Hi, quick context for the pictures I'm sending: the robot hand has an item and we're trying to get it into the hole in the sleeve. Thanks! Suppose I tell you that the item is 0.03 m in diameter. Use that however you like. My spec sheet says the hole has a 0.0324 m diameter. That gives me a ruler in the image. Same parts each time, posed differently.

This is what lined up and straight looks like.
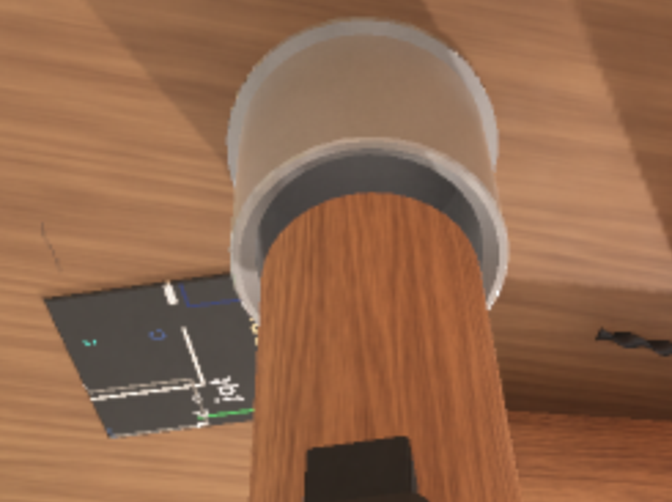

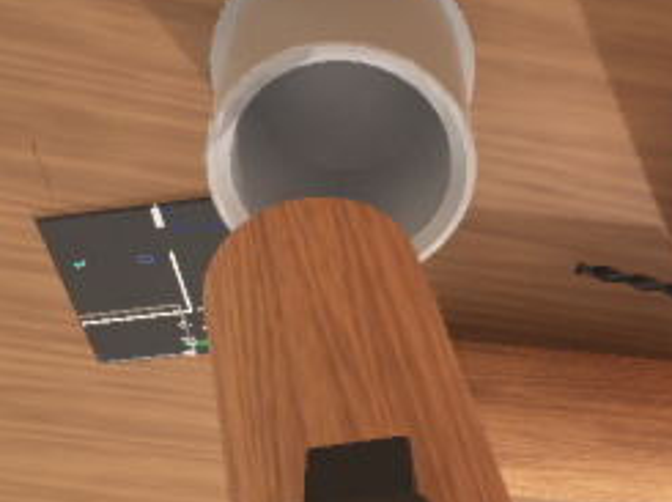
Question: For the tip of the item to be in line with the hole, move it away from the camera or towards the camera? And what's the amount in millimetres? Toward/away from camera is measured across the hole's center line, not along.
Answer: towards, 6.4 mm
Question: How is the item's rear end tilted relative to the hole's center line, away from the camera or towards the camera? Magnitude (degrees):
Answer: towards, 1 degree
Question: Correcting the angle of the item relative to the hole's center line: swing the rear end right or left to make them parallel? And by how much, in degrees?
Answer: left, 10 degrees
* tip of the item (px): (314, 294)

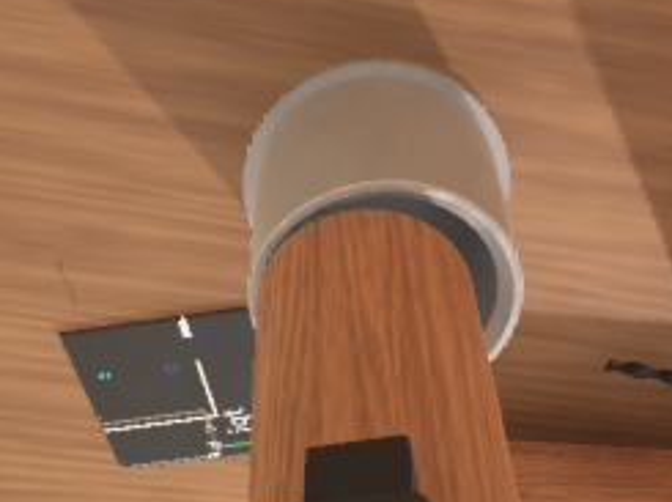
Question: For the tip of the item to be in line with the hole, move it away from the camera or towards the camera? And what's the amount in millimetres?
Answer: away, 2.0 mm
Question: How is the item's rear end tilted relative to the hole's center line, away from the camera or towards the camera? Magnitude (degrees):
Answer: towards, 2 degrees
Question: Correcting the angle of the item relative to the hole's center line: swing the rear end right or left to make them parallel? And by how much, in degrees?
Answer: left, 1 degree
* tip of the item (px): (365, 306)

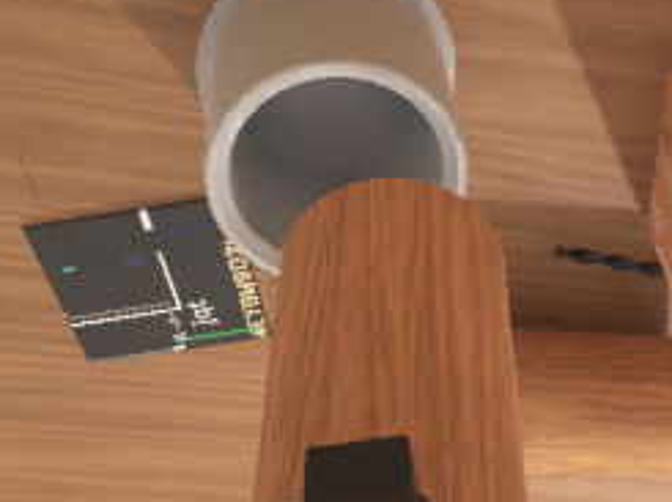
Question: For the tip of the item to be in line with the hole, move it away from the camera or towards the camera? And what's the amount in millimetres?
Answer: away, 0.5 mm
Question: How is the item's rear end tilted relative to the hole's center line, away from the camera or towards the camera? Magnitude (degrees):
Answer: towards, 1 degree
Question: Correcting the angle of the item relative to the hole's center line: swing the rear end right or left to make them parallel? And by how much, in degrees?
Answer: right, 5 degrees
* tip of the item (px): (392, 274)

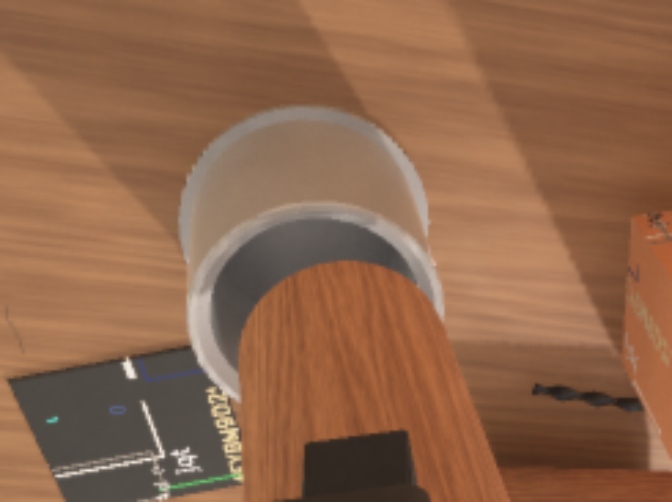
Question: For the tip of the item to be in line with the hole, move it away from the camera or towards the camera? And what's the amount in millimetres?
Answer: away, 0.3 mm
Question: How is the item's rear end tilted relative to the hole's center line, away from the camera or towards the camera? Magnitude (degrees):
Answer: towards, 5 degrees
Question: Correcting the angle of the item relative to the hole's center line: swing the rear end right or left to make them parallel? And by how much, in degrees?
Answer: left, 1 degree
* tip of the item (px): (343, 358)

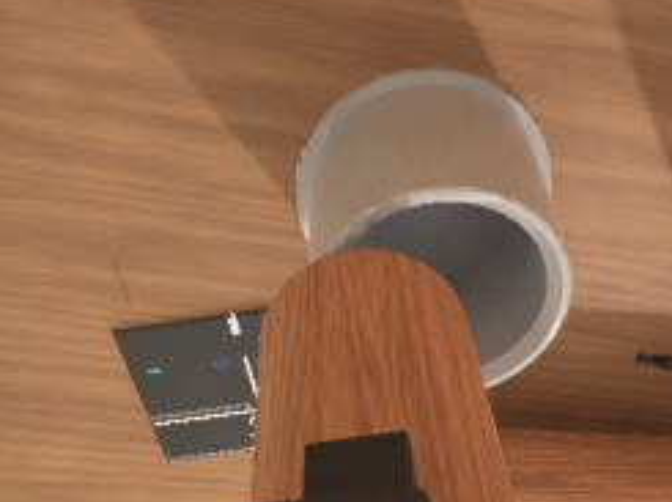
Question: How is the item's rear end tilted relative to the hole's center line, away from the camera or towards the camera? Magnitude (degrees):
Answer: towards, 10 degrees
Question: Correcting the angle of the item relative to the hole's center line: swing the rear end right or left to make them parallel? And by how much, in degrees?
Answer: left, 1 degree
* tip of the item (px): (365, 346)

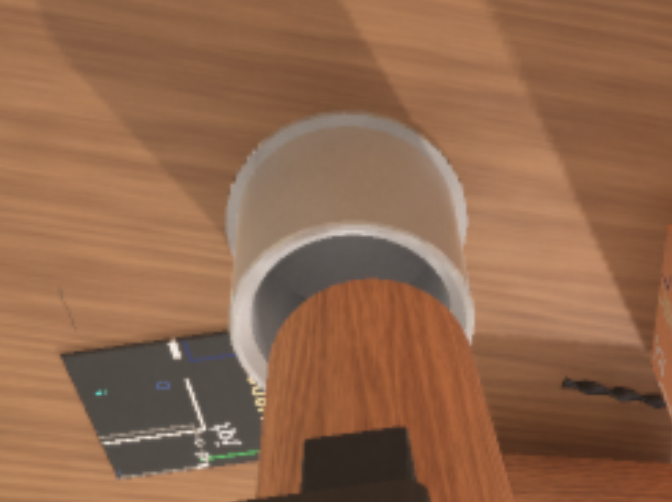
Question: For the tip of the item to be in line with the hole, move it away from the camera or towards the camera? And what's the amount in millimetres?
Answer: away, 3.7 mm
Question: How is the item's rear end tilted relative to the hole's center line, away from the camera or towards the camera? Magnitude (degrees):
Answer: towards, 13 degrees
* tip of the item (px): (371, 376)

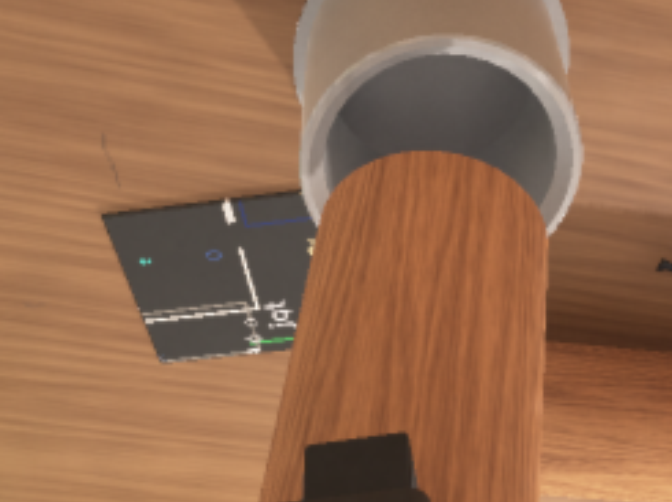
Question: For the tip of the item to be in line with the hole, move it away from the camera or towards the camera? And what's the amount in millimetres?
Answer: towards, 1.9 mm
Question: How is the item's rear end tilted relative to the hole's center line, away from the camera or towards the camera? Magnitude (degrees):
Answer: away, 5 degrees
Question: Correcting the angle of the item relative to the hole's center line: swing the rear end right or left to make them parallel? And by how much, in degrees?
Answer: right, 8 degrees
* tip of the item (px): (432, 246)
